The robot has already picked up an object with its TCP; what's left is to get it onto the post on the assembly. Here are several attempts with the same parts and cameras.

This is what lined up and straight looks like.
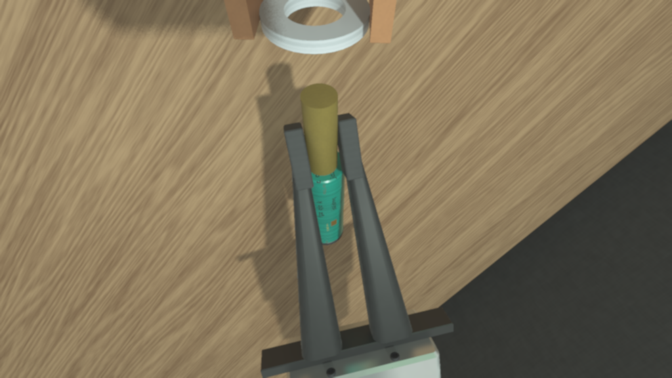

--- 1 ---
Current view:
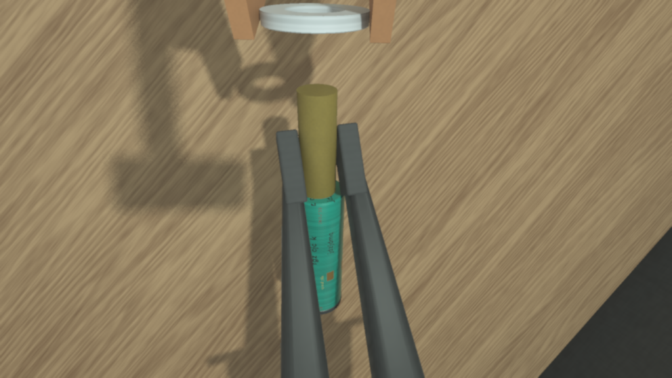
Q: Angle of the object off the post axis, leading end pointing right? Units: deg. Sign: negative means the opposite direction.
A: 0
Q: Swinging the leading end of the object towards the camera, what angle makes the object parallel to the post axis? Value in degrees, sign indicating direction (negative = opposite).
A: 0
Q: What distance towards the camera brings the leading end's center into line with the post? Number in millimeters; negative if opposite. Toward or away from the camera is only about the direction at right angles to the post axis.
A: -1.7
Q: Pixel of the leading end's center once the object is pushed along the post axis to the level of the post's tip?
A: (316, 91)
